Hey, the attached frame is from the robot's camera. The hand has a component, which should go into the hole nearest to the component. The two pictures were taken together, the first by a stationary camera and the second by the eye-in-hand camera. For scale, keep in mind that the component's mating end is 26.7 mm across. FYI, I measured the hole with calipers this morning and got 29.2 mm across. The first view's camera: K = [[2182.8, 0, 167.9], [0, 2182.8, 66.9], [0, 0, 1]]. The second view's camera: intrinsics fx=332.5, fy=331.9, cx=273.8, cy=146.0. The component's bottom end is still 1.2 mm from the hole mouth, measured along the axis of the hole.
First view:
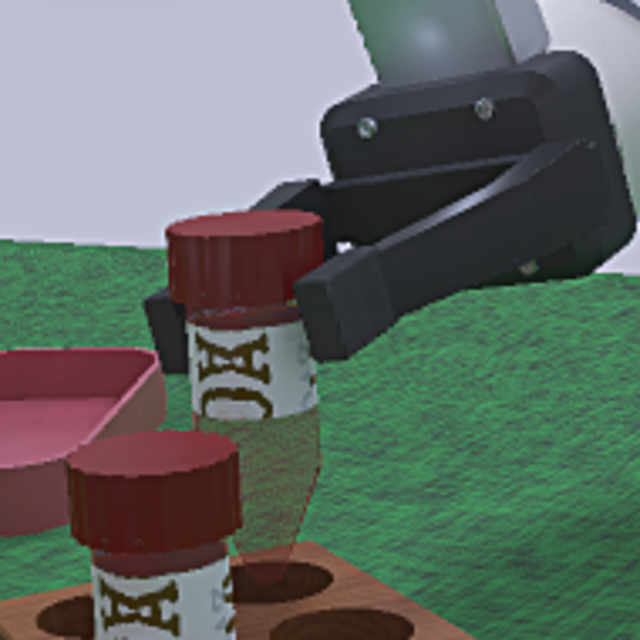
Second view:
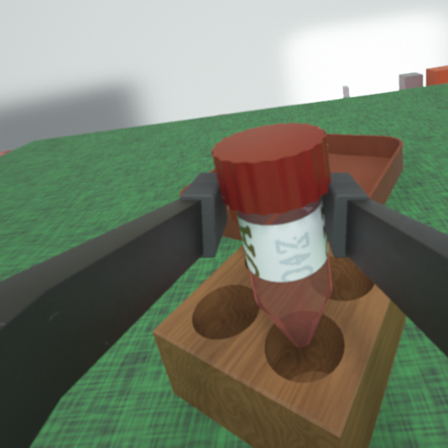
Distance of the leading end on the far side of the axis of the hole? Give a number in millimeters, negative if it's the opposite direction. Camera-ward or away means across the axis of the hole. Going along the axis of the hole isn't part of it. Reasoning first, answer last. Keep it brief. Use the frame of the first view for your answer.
The first view: leading end at [267, 577], hole at [266, 581]
The second view: leading end at [301, 339], hole at [304, 342]
Let g be the gap along the axis, d the offset away from the first view's camera, and s the offset to the right in the first view
s ≈ 0.3 mm
In the first view it looks 0.9 mm out along the axis: 0.95 g + 0.31 d = 0.9
In the second view it looks 1.2 mm out along the axis: 0.65 g - 0.65 d - 0.41 s = 1.2
Solving: g = 1.2 mm, d = -0.8 mm
So: -0.8
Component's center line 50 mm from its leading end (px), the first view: [251, 349]
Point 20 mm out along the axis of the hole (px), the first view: [259, 491]
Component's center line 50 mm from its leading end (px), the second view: [281, 221]
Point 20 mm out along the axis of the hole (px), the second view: [297, 299]
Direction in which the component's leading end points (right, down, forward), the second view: [0.15, 0.93, 0.33]
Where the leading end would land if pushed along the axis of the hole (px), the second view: [302, 341]
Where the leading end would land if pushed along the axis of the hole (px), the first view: [267, 583]
